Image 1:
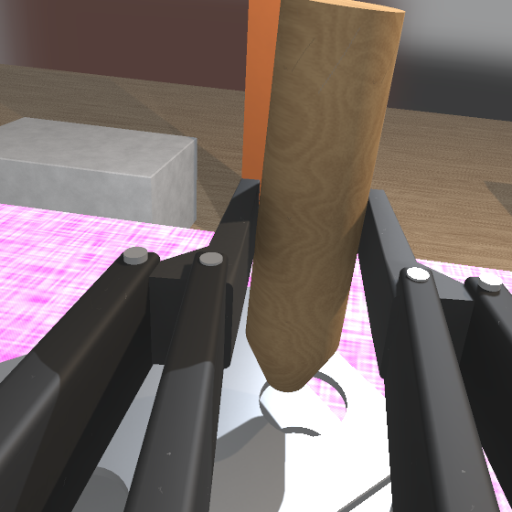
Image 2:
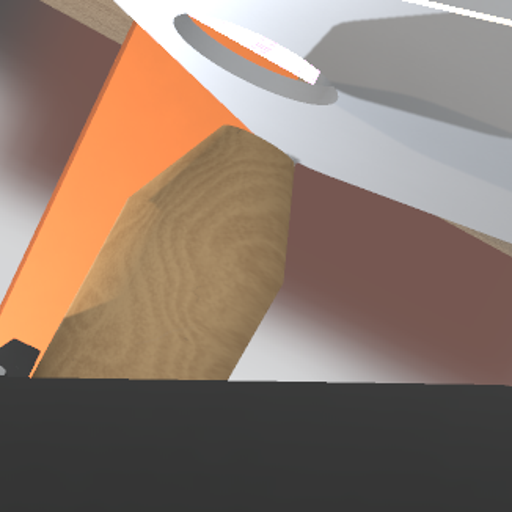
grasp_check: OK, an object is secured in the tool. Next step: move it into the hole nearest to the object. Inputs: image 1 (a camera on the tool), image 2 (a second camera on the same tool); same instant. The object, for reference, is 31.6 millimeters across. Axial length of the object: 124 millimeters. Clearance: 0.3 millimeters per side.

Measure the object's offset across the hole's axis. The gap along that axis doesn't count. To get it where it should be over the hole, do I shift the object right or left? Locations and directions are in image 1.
right
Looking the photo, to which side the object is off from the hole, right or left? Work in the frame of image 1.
Left
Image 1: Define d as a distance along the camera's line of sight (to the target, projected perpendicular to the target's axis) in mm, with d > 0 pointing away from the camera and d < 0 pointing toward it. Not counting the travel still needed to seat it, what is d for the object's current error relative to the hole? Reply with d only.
-3
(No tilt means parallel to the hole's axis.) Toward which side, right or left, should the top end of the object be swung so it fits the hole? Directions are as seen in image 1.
left
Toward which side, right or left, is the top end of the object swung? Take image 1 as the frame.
right
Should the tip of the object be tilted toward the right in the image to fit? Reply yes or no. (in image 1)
yes
